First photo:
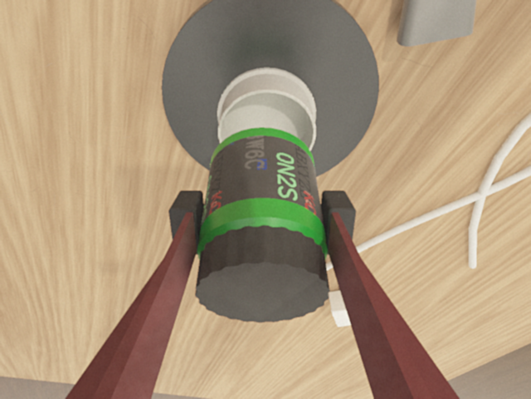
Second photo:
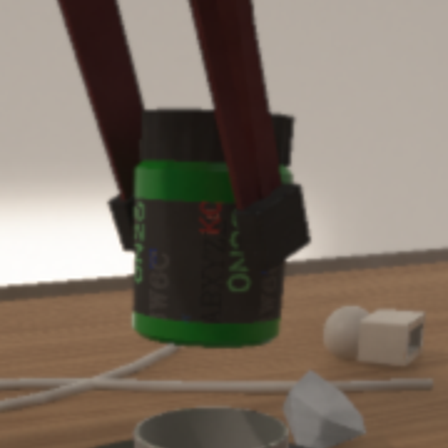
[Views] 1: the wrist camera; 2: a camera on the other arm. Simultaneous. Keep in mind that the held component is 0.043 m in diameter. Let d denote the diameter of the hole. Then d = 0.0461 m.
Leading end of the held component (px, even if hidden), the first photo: (262, 166)
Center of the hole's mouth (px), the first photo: (267, 136)
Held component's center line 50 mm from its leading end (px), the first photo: (262, 272)
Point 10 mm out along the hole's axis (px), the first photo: (267, 148)
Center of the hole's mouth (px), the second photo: (210, 429)
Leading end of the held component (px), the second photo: (205, 336)
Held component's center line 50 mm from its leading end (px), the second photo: (216, 148)
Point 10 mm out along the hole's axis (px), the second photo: (211, 397)
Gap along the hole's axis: 30 mm
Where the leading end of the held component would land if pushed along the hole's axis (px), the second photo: (205, 434)
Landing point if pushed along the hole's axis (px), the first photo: (262, 128)

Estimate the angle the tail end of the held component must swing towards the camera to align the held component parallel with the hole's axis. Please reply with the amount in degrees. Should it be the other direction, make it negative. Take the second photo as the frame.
3

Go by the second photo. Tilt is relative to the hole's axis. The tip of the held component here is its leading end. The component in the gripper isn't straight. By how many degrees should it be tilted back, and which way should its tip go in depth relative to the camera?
3°, tip away from the camera

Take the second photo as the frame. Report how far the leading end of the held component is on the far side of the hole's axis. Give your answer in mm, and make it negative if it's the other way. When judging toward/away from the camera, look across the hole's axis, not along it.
-5

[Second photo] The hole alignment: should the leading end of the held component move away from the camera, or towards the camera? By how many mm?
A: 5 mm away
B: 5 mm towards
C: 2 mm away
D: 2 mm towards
A

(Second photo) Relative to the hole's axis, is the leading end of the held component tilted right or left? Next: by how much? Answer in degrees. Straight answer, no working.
Left, 3°

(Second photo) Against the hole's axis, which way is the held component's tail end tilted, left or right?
Right

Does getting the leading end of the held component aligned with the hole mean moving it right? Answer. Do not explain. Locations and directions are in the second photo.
Yes

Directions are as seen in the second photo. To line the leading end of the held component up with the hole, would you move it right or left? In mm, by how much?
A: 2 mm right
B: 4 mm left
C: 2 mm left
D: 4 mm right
A
